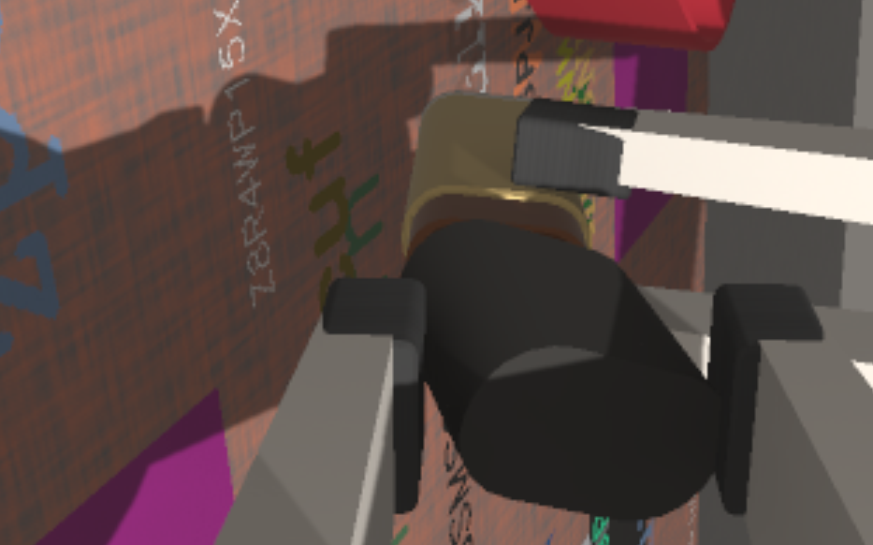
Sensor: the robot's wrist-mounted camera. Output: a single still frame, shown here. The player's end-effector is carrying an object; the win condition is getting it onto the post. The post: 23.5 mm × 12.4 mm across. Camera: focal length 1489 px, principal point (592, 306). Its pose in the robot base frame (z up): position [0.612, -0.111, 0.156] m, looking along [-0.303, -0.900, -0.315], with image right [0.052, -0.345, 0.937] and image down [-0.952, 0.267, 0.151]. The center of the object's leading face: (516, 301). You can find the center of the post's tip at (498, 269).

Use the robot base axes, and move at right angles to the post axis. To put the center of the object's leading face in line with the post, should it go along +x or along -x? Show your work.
Move right ≈ -1.8 mm, along [0.11, -0.41, 0.90]
Move farther from the camera ≈ 2.6 mm, along [-0.99, -0.04, 0.10]
x: -1.8 × 0.11 + 2.6 × -0.99 = -2.8 mm
So: -x

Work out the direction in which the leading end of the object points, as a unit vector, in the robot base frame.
[0.17, -0.76, -0.63]

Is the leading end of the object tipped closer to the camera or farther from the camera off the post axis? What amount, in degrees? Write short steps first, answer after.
Leading end at (516, 301)
20 mm back along its center line: (570, 391)
If it were straight, that would be at (521, 362)
The difference has a component of 36.0 px farther from the camera
At about 9.3 px/mm, that's 36.0 / 9.3 = 3.9 mm
Its rear end leans asin(3.9 / 20) = 11° that way, so its leading end points closer to the camera
So: Closer, 11°

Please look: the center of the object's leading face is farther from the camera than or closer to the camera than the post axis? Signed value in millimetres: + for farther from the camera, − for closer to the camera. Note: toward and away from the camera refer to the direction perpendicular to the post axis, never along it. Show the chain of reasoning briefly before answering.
Leading end at (516, 301), post at (498, 269)
Gap along the axis ≈ 21.7 mm
Pushed straight on, it lands at (511, 249)
Its miss has a component of 19.5 px closer to the camera
Scale that way ≈ 7.59 px/mm
Offset = 19.5 / 7.59 = 2.6 mm
So: -2.6

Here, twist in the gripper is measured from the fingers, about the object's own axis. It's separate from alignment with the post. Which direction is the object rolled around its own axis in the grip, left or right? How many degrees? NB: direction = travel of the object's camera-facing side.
Right, 22°

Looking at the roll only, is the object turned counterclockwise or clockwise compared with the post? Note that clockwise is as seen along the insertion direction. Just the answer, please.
Clockwise

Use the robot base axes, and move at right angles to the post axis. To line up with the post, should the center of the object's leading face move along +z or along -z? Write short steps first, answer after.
Move right ≈ -1.8 mm, along [0.11, -0.41, 0.90]
Move farther from the camera ≈ 2.6 mm, along [-0.99, -0.04, 0.10]
z: -1.8 × 0.9 + 2.6 × 0.1 = -1.4 mm
So: -z

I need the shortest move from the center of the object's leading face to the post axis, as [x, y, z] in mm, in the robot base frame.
[-2.7, 0.6, -1.4]

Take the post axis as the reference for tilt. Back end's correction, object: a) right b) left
b

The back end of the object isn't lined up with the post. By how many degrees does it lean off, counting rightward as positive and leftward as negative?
+14°

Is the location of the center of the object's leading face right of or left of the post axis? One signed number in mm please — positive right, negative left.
1.8
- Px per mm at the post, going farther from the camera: 7.6
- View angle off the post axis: 16°
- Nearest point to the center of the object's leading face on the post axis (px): (502, 324)
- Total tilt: 18°
